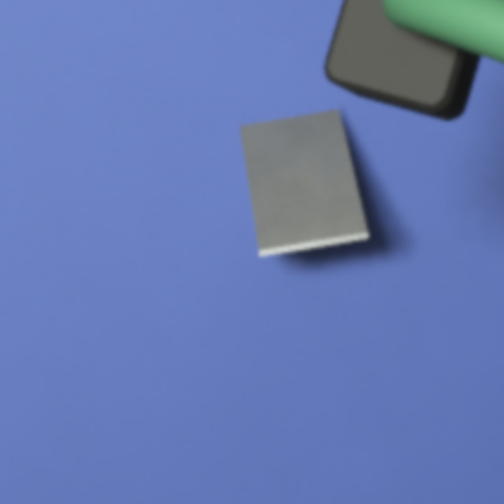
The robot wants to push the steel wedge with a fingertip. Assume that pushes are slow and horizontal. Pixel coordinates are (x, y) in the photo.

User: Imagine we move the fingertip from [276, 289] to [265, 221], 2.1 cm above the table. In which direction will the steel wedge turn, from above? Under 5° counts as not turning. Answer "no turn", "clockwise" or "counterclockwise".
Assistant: clockwise
